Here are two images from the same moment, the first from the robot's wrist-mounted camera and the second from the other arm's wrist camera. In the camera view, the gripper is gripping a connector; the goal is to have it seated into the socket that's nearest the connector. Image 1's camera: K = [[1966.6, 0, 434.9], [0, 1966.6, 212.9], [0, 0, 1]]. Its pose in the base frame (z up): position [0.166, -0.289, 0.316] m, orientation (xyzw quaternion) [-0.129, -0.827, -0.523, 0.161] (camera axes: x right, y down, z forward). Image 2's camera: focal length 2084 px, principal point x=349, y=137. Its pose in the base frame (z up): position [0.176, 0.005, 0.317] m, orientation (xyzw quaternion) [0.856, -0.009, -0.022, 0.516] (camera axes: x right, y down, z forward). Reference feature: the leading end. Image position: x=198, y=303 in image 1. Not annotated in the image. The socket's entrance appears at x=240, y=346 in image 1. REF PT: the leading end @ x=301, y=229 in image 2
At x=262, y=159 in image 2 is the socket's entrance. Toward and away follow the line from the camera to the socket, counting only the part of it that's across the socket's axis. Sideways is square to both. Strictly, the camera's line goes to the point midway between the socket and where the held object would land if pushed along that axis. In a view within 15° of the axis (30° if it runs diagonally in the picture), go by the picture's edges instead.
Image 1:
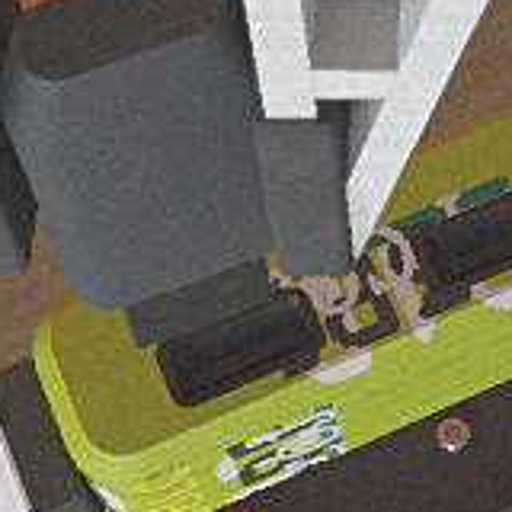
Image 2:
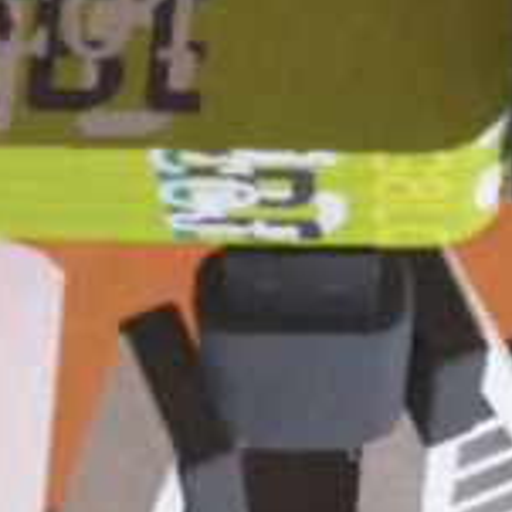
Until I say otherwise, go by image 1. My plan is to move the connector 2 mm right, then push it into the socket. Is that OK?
Not yet. Tilt the connector's rear end 3 degrees left, pivoting on its leading end. Roll it 2 degrees counterclockwise, as seen from its rear end. Then make that move, and slide it straight in.
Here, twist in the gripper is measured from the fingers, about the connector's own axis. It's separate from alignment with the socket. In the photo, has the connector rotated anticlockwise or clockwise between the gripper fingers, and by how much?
It has rotated 24° anticlockwise between the fingers.
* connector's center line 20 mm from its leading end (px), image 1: x=166, y=191
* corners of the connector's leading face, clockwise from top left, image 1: x=121, y=305, x=257, y=256, x=275, y=301, x=138, y=351
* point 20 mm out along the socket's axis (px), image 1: x=205, y=252
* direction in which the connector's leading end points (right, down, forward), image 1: [0.01, 0.45, 0.89]
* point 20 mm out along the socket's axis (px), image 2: x=281, y=270
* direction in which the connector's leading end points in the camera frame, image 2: [0.01, -0.45, -0.89]
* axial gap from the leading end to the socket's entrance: 12 mm
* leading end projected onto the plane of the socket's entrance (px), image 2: x=291, y=160
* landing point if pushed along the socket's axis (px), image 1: x=219, y=356
